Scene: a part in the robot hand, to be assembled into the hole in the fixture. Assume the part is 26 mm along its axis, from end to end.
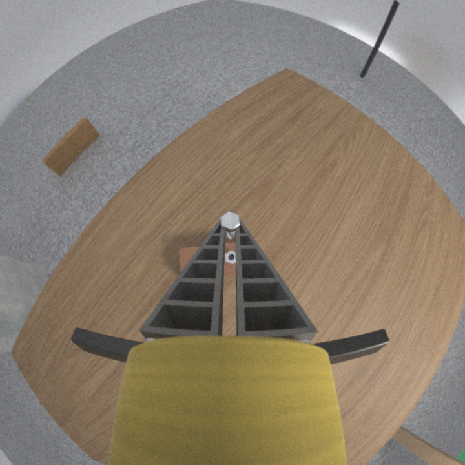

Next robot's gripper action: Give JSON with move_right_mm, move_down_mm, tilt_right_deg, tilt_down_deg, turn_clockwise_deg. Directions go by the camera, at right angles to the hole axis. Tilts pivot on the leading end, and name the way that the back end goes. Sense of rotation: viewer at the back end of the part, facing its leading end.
{"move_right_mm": 0.0, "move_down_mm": 0.0, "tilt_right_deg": 0, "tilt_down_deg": 0, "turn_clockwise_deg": 0}
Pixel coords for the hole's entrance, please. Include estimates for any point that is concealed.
(231, 257)
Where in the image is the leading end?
(230, 234)
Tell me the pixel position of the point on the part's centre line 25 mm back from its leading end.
(229, 220)
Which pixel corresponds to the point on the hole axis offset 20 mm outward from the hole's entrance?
(231, 253)
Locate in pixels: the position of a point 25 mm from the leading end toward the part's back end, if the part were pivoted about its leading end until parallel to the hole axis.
(229, 220)
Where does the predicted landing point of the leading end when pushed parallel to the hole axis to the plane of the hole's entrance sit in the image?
(231, 256)
